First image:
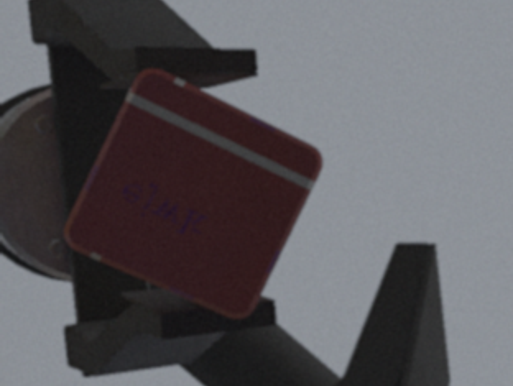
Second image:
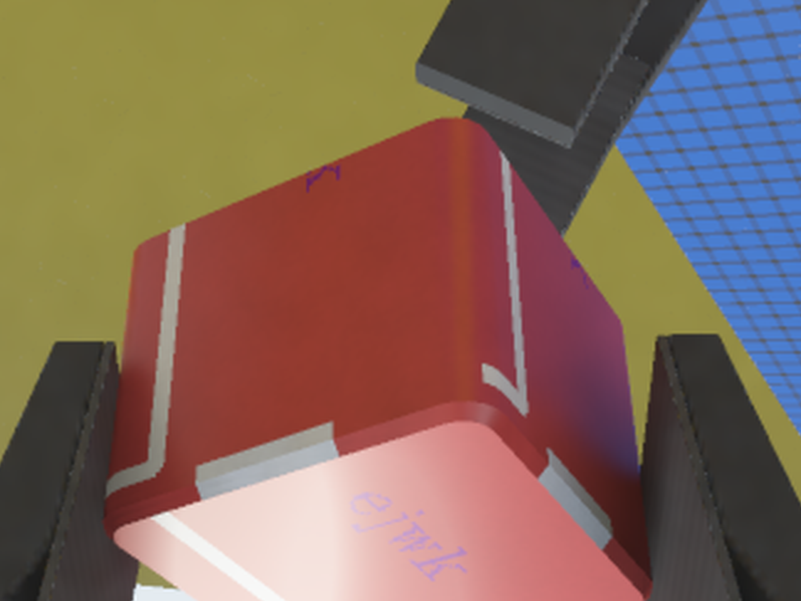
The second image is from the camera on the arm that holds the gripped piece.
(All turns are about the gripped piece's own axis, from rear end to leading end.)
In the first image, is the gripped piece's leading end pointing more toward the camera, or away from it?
Toward
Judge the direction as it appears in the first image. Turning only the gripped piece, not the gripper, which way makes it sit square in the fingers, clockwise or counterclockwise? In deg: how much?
Counterclockwise, 29.1°
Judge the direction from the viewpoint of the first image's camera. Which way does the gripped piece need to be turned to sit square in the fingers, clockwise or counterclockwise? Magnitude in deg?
Counterclockwise, 29.1°
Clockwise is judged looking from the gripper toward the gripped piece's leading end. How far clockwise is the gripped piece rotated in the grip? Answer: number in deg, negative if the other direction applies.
-29.1
